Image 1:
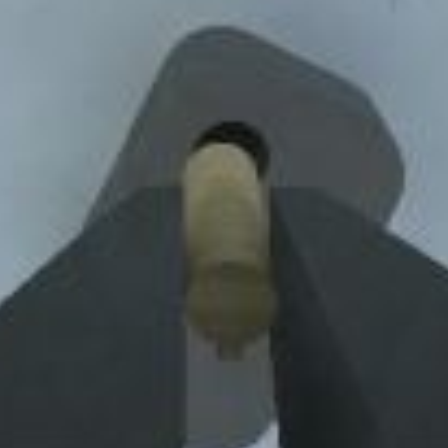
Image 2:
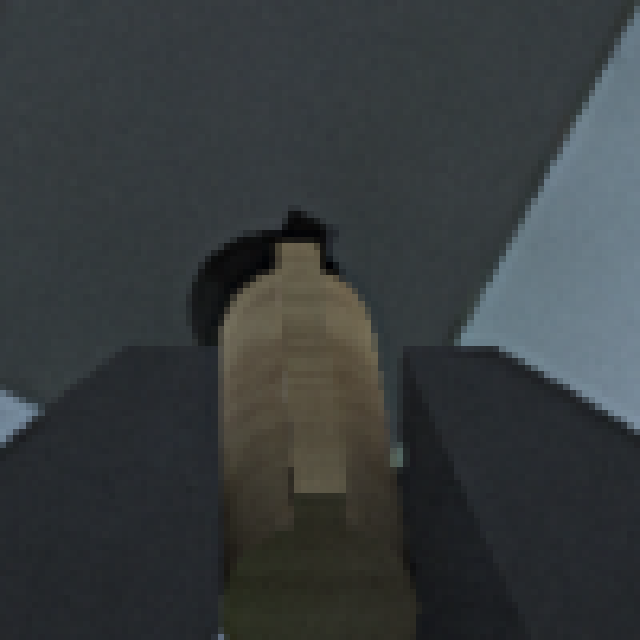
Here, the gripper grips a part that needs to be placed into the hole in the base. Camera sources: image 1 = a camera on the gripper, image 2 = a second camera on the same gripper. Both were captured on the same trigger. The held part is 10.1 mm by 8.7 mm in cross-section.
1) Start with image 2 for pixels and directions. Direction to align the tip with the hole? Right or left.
left

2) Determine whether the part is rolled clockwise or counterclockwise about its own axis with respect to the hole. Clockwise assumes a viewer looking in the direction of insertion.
counterclockwise

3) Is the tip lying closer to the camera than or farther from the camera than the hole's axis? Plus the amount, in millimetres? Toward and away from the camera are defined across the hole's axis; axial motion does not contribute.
closer, 0.2 mm
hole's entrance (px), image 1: (231, 158)
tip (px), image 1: (220, 177)
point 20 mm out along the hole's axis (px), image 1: (236, 208)
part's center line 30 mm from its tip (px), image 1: (228, 266)
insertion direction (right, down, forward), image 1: [0.00, -0.33, 0.94]
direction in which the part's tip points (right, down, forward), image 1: [0.00, -0.33, 0.94]
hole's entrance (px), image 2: (269, 309)
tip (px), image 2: (296, 340)
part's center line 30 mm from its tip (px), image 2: (312, 533)
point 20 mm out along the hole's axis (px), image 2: (275, 420)
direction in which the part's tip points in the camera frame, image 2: [0.00, -0.33, 0.94]
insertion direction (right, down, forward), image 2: [0.00, -0.33, 0.94]
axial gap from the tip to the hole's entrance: 7.1 mm
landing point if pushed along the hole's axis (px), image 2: (294, 304)
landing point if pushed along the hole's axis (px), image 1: (219, 160)

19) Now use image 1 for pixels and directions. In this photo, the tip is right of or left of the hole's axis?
left

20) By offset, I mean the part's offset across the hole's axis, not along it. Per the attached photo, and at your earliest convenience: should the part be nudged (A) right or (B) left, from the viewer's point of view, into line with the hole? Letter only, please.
A
